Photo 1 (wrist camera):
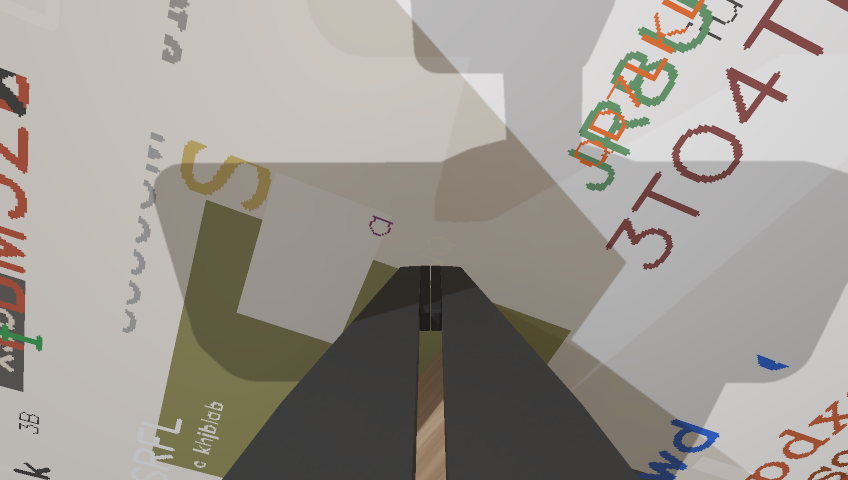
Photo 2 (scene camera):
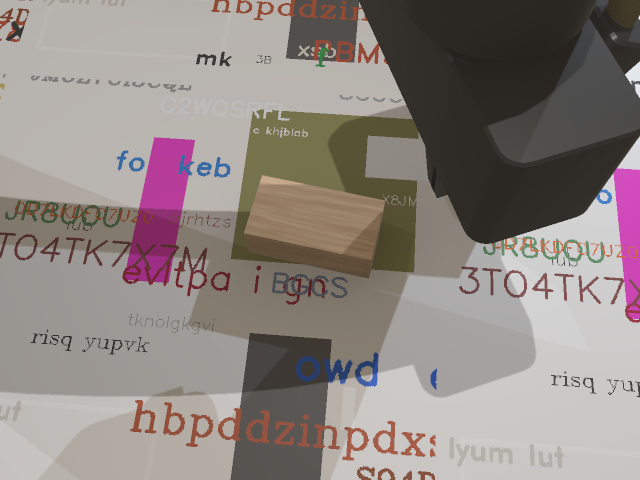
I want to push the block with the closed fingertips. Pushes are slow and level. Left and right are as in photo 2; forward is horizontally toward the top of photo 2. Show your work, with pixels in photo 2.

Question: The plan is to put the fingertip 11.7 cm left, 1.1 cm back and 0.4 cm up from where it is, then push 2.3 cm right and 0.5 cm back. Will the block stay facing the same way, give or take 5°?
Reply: Center of mass: (315, 226)
Path: (222, 202) to (264, 211)
The line of the push goes through the center of mass.
That leaves almost no lever to turn it.
Answer: Yes.
